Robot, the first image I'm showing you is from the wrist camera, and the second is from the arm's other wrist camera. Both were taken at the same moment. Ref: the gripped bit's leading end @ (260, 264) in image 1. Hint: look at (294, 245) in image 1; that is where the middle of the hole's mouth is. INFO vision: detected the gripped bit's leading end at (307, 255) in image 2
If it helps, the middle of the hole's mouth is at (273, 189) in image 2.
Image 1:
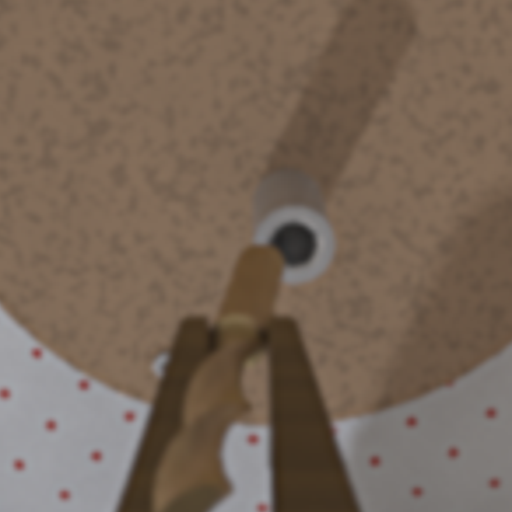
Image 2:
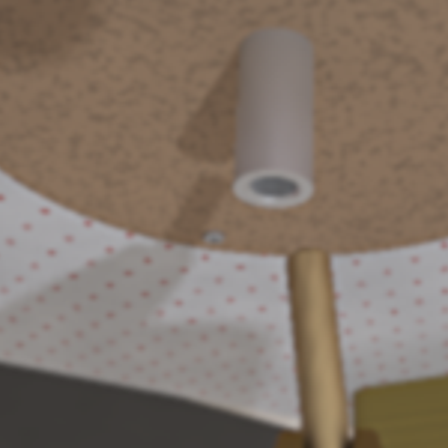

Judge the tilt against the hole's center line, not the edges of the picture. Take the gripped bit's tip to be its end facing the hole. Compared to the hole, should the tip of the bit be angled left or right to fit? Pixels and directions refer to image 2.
Right.
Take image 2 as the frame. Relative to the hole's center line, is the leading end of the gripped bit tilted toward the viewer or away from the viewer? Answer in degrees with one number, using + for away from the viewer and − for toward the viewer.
-0.4
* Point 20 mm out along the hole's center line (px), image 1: (302, 295)
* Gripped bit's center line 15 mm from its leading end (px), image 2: (319, 366)
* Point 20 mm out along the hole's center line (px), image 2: (270, 332)
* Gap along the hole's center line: 9.4 mm
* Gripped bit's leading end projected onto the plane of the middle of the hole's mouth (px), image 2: (307, 190)
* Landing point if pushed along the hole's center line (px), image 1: (259, 243)
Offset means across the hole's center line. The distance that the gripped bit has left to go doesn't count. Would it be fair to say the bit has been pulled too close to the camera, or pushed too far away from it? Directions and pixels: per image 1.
pulled
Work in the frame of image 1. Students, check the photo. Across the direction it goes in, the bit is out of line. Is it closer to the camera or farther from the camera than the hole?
Closer
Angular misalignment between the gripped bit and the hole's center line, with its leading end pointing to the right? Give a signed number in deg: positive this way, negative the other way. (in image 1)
5.9
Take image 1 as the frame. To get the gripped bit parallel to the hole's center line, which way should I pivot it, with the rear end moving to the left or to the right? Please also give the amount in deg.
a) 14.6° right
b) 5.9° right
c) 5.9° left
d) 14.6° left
b
